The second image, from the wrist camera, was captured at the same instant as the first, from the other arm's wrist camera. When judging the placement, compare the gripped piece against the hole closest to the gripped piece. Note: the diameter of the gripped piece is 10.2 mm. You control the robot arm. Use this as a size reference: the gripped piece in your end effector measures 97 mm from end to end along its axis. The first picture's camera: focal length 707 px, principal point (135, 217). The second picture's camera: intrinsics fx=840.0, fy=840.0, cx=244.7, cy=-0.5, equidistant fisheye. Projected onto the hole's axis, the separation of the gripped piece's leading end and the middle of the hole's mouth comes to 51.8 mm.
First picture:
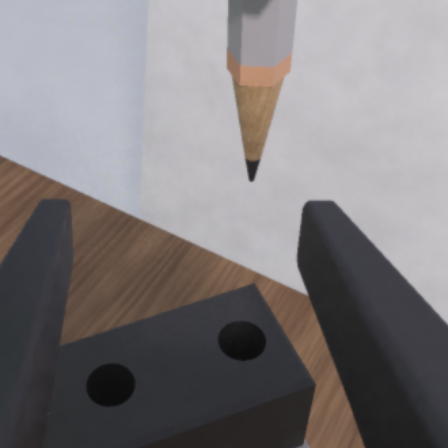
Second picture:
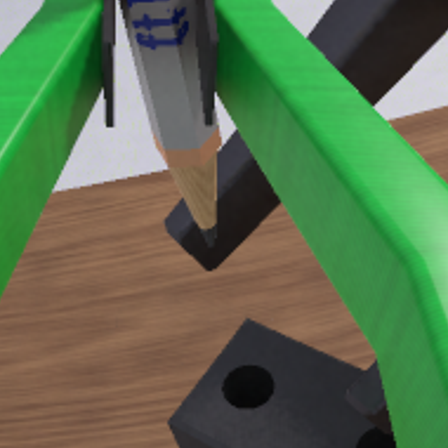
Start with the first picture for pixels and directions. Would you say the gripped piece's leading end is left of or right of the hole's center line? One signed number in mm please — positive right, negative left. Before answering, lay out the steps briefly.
Leading end at (251, 180), hole at (241, 340)
Gap along the axis ≈ 51.8 mm
Pushed straight in, it lands at (241, 340)
Its miss has a component of 0.8 px left
Scale that way ≈ 4.26 px/mm
Offset = 0.8 / 4.26 = 0.2 mm
So: -0.2

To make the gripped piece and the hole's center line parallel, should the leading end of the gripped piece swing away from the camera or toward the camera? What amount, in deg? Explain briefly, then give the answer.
If it were straight, the gripped piece would be seen about 47° from end-on
It's seen about 47° from end-on
Its rear end leans 47 - 47 = 0°
So: 0°
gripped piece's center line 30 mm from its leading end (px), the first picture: (260, 38)
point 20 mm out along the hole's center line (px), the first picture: (245, 287)
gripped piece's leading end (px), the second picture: (211, 244)
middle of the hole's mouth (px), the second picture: (248, 386)
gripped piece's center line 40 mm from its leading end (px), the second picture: (170, 65)
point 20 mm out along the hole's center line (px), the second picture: (235, 340)
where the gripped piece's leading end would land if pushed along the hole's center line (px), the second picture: (248, 387)

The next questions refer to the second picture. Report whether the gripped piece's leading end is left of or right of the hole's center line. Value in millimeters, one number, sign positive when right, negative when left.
0.1
